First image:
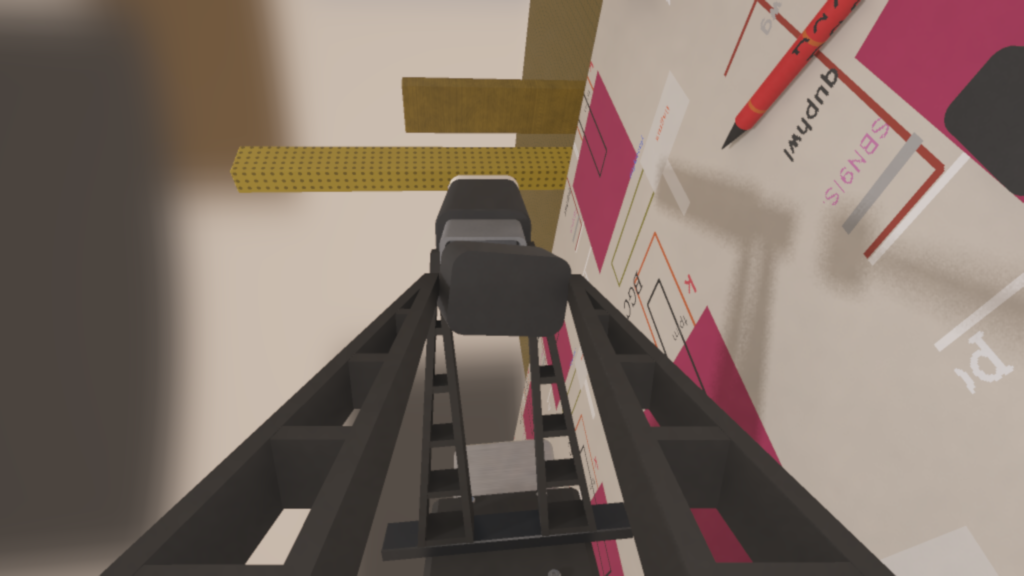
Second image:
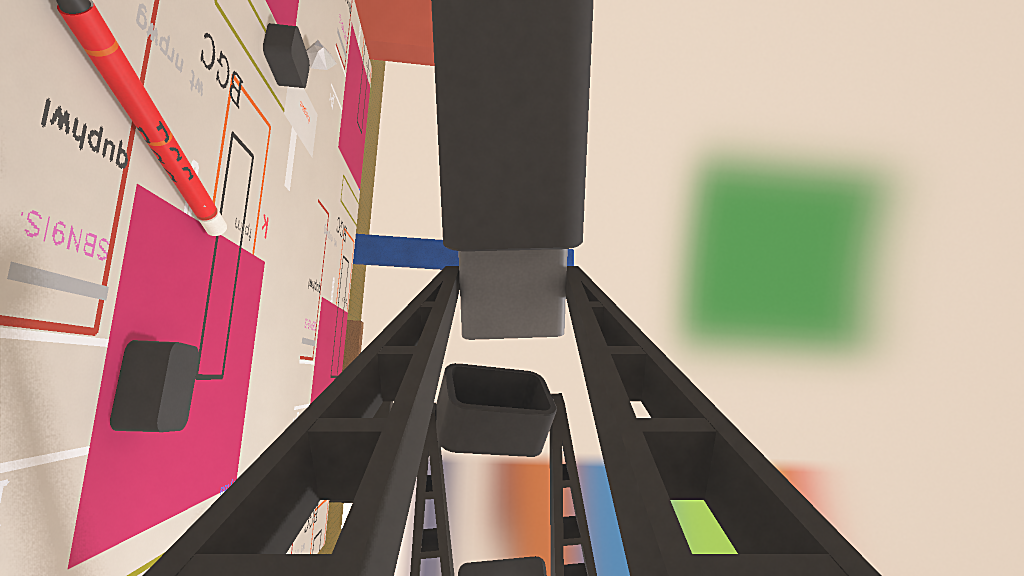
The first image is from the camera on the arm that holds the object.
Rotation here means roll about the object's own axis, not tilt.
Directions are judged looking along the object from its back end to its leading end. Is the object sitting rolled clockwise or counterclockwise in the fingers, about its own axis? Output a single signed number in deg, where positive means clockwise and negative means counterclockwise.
+7
